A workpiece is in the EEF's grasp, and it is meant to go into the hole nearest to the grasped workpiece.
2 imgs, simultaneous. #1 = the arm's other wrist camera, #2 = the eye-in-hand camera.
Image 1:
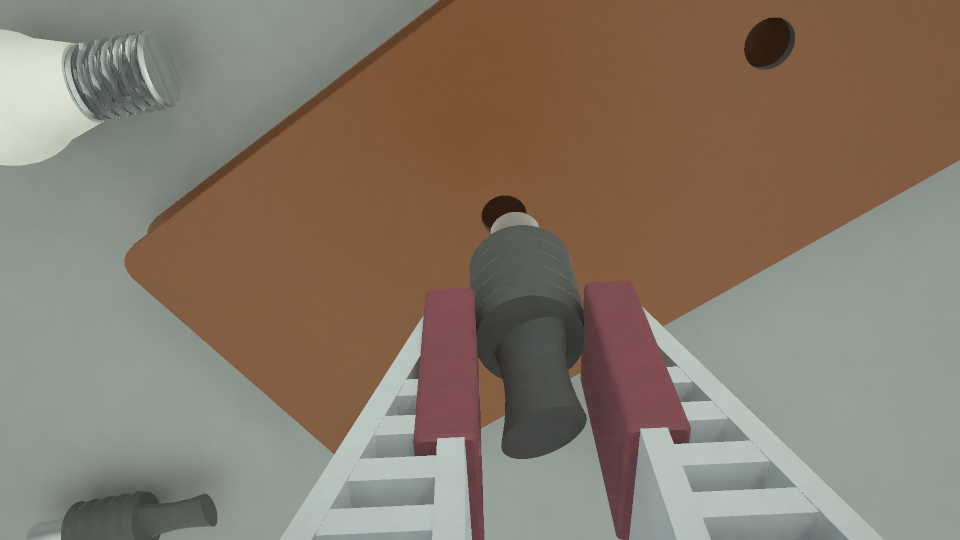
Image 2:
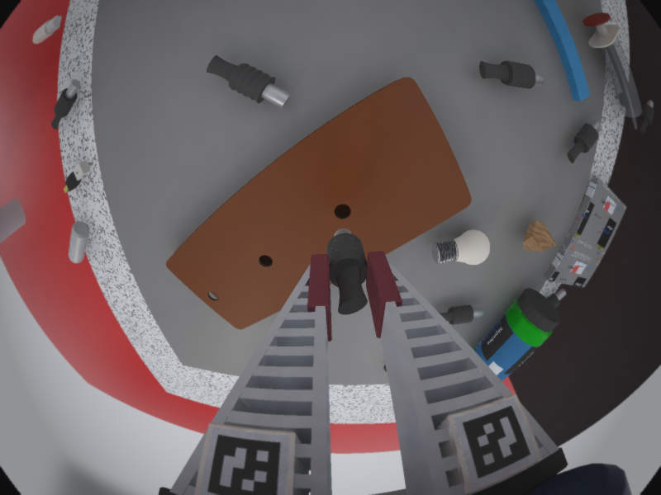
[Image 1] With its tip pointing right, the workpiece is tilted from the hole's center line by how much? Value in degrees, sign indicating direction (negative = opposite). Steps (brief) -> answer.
Tip at (515, 233)
30 mm back along its center line: (529, 335)
If it were straight, that would be at (535, 333)
The difference has a component of 6.0 px left
At about 7.34 px/mm, that's 6.0 / 7.34 = 0.8 mm
Its rear end leans asin(0.8 / 30) = 2° that way, so its tip points right
Final answer: +2
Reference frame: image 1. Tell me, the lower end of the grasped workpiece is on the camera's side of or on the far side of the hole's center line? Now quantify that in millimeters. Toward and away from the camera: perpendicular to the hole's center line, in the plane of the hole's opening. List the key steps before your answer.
Image 1: tip at (515, 233), hole at (504, 216)
Image 2: tip at (343, 235), hole at (342, 211)
Let g be the gap along the axis, d the offset away from image 1's camera, and s the offset to the right in image 1
s ≈ 1.4 mm
In image 1 it looks 3.3 mm out along the axis: 0.44 g + 0.9 d - 0.01 s = 3.3
In image 2 it looks 11.8 mm out along the axis: 0.4 g - 0.92 d + 0.07 s = 11.8
Solving: g = 17.8 mm, d = -5.0 mm
Final answer: camera's side, 5.0 mm
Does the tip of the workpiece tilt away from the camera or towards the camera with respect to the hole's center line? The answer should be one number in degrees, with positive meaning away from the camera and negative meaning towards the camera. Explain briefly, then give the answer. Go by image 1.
If it were straight, the workpiece would be seen about 27° from end-on
It's seen about 28° from end-on
Its rear end leans 28 - 27 = 1° away from the camera, so its tip points towards the camera
Final answer: -1
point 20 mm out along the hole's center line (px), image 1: (513, 265)
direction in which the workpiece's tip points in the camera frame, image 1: [-0.02, -0.51, 0.86]
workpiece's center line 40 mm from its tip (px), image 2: (350, 289)
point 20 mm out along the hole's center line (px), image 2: (344, 228)
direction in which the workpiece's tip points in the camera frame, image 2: [-0.02, -0.51, 0.86]
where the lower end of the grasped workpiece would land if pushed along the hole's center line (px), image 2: (341, 220)
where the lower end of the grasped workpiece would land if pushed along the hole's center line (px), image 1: (506, 192)
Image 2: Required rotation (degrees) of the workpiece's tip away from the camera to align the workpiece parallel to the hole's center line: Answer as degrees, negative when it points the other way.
-1
